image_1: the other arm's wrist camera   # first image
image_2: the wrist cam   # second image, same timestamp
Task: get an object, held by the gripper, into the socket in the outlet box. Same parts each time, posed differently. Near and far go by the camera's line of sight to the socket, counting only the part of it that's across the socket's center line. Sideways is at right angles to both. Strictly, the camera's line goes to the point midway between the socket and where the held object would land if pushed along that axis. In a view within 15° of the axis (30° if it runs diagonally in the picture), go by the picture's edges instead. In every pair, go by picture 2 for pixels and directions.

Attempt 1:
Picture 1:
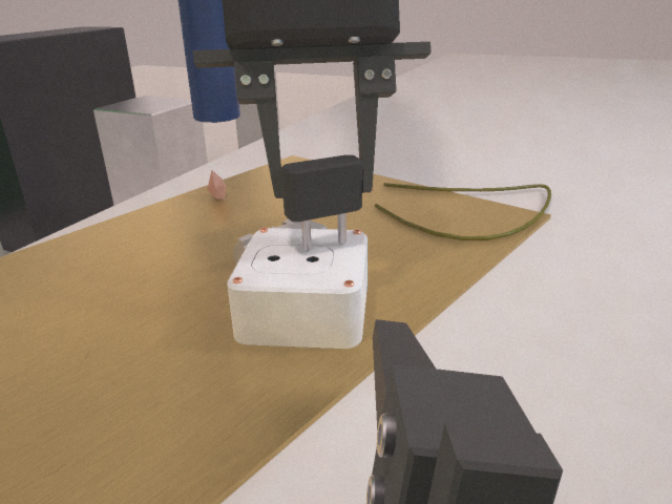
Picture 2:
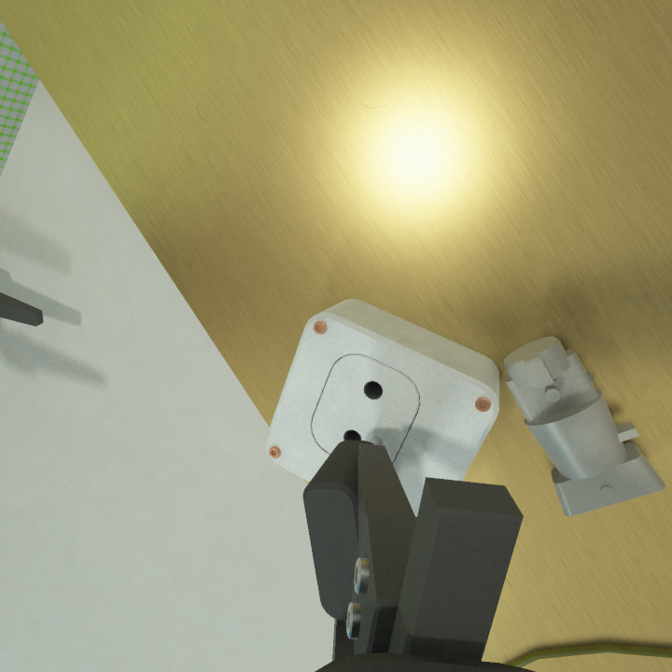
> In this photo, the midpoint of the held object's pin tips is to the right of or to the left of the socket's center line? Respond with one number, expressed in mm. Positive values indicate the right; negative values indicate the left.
13.8

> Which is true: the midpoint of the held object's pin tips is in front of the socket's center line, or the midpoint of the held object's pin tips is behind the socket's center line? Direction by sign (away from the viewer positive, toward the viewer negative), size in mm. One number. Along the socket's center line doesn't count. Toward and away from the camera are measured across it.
12.7

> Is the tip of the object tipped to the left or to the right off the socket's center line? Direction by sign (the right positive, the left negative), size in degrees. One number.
0

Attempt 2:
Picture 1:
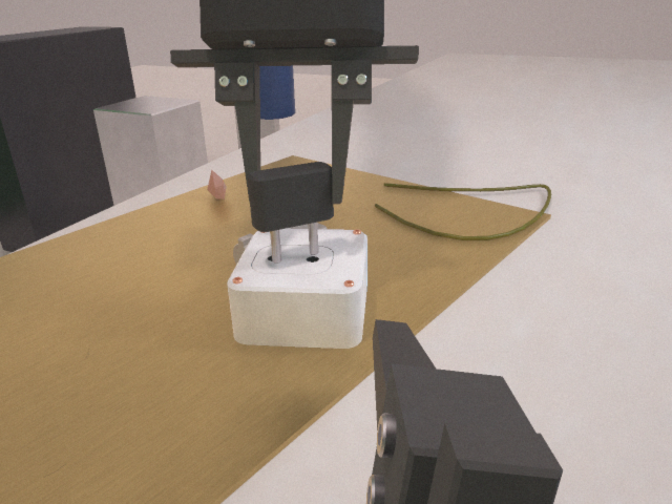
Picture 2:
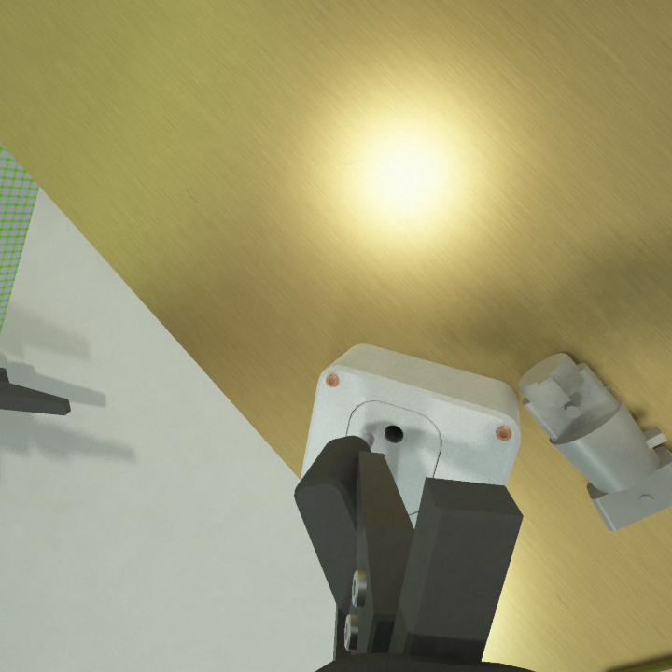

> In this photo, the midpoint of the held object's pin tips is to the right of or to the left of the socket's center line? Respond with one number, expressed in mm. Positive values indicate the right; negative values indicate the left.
-2.0

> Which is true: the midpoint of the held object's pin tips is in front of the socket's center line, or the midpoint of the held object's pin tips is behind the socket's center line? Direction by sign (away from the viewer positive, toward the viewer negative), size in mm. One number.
2.2

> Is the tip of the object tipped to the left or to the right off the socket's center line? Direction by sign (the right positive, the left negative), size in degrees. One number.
-2

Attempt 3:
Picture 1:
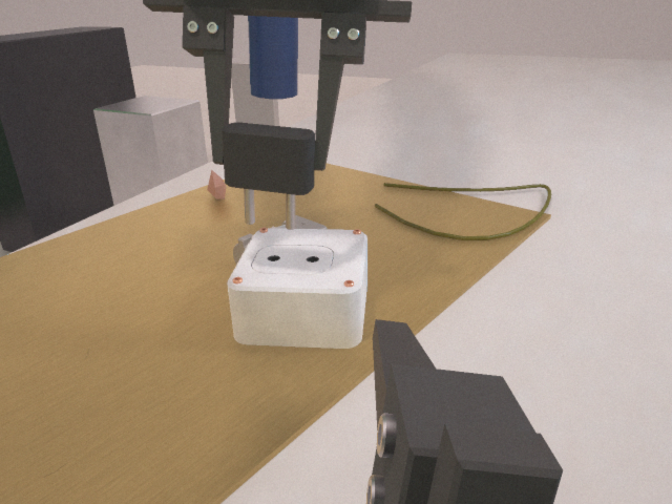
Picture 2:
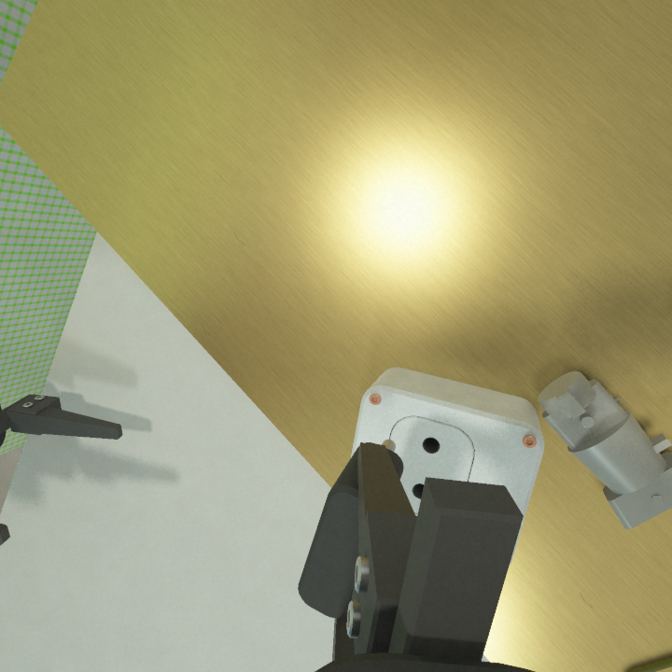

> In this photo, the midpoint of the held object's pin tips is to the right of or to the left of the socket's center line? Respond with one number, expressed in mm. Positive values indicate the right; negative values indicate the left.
-14.0

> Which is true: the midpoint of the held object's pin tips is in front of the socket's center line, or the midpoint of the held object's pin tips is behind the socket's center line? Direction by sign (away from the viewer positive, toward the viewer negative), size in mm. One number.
-4.6

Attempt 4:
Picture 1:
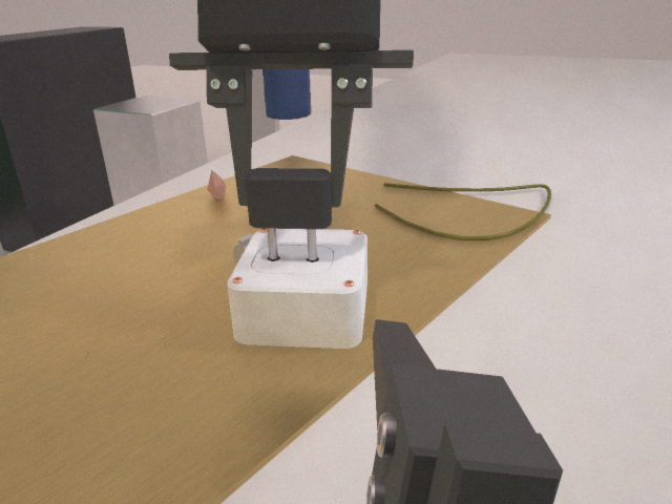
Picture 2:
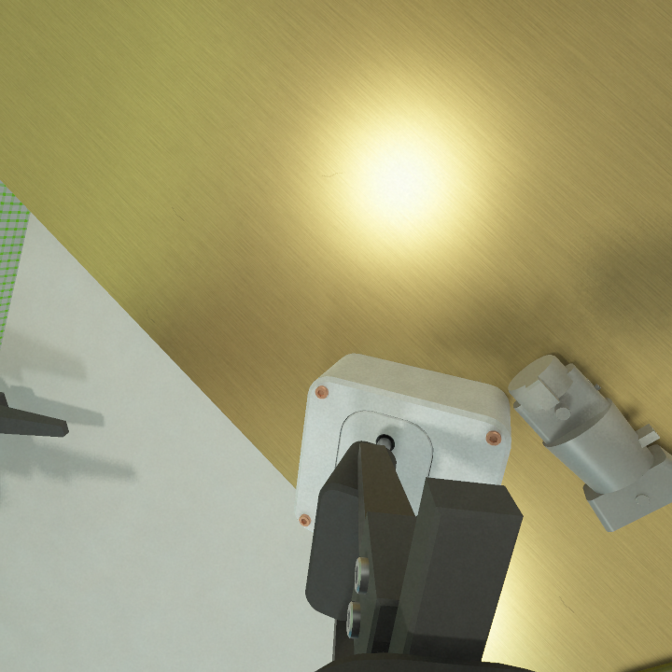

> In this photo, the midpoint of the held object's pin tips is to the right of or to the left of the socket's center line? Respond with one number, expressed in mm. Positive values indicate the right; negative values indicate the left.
0.0

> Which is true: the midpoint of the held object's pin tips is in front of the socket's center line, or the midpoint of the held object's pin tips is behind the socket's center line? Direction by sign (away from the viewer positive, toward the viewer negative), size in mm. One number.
0.0

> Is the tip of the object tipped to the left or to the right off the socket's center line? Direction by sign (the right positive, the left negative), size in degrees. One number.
0

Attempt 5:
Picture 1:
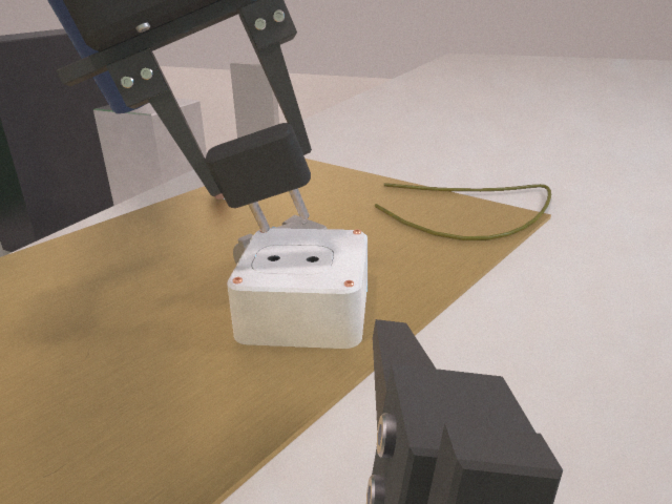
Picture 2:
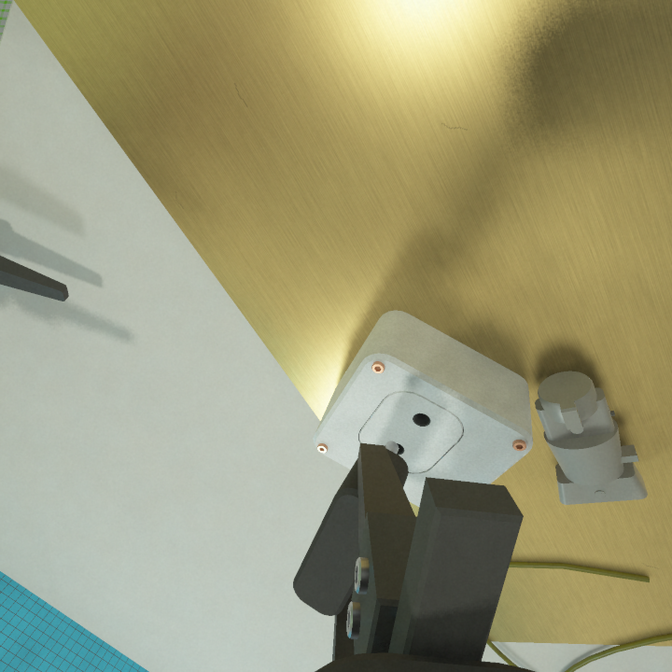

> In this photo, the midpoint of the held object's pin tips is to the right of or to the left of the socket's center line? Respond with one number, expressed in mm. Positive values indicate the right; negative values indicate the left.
-6.4

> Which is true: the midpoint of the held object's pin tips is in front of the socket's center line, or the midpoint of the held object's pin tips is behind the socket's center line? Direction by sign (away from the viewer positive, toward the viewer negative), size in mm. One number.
-3.3

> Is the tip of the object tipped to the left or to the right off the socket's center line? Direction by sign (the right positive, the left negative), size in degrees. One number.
6

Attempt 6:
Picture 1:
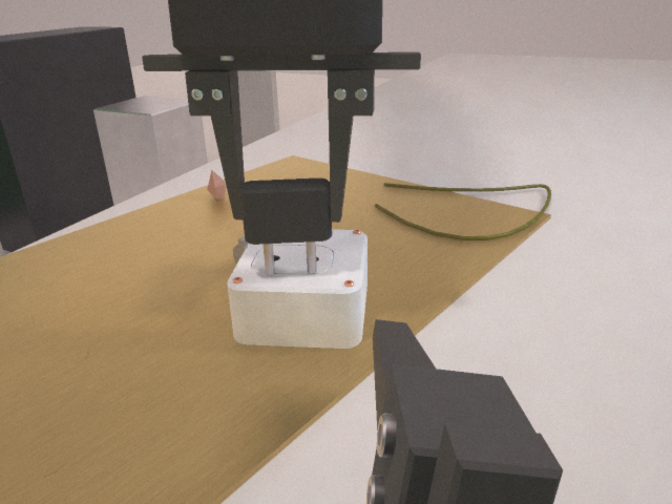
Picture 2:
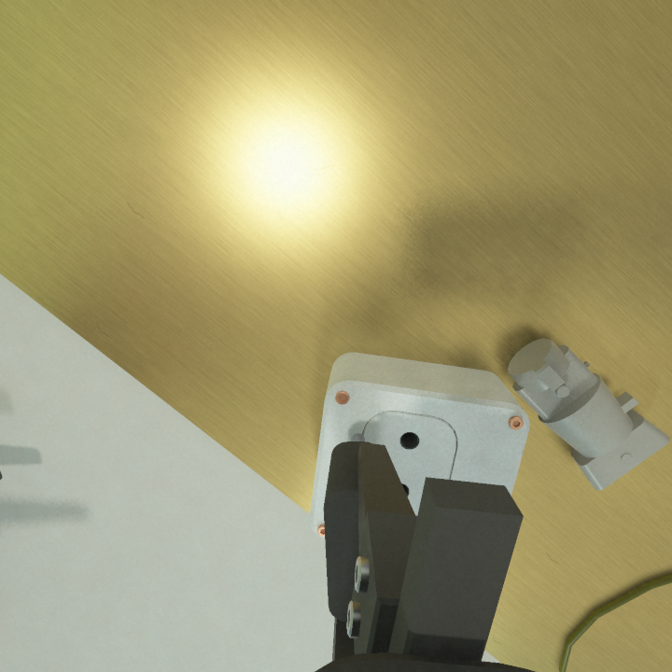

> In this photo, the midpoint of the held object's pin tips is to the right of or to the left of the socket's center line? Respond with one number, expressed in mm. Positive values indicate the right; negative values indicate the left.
-14.9

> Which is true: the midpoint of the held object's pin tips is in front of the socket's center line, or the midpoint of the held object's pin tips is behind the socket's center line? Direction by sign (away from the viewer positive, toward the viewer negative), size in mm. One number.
-1.3

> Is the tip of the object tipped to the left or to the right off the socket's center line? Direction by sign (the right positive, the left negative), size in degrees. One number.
0
